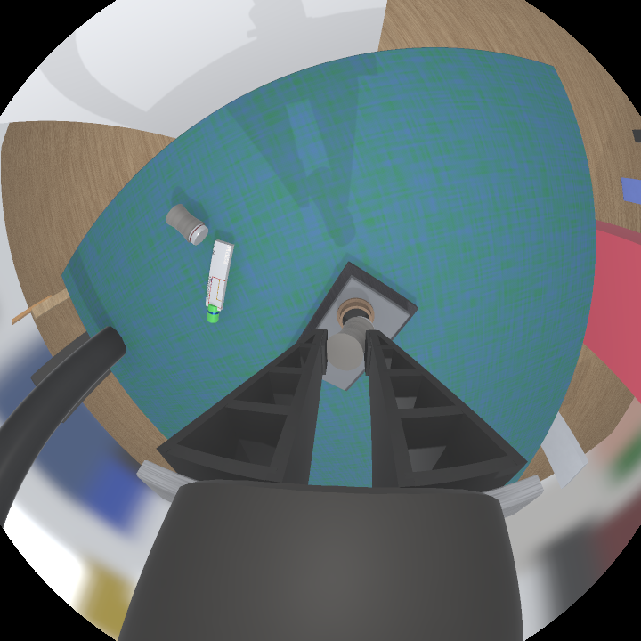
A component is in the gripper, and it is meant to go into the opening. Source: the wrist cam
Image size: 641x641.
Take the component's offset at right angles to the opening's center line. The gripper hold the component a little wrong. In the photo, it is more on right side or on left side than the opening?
Right side
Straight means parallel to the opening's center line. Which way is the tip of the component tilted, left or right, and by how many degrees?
Right, 17 degrees
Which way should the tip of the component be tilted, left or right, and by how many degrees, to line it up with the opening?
Left, 17 degrees
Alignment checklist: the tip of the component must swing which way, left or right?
left
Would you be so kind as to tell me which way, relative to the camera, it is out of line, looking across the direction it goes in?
Toward the camera
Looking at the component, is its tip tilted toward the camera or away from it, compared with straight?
away
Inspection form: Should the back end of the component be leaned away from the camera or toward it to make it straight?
The back end should be leaned 11° away from the camera.
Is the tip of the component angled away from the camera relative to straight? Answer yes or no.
yes
